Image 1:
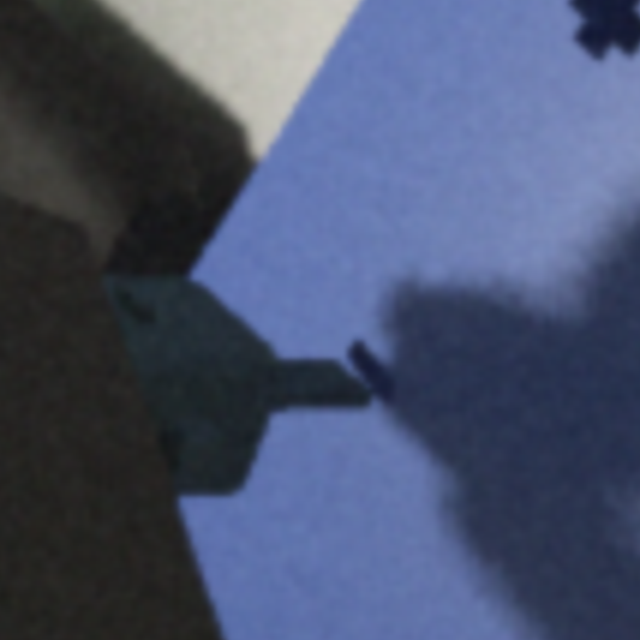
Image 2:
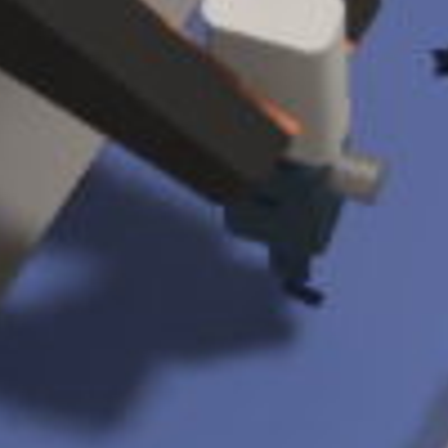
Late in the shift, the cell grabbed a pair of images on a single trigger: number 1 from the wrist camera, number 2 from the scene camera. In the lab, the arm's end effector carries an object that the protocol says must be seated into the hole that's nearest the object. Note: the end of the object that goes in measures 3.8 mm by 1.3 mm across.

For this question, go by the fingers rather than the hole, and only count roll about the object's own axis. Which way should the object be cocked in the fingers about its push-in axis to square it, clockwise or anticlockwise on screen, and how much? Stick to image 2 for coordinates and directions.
clockwise, 12.9°

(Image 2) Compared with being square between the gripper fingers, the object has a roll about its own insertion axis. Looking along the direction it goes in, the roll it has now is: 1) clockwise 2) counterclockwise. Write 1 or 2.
2

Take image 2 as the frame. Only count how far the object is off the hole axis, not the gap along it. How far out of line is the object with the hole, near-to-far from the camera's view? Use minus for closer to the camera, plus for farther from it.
+0.6 mm

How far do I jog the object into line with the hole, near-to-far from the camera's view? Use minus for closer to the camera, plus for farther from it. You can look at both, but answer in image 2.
-0.6 mm

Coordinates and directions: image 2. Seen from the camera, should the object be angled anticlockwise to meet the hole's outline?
No

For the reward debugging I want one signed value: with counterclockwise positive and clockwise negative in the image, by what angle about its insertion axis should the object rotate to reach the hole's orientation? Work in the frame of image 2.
-12.9°

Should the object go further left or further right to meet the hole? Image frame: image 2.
right

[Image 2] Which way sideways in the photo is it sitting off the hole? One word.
left
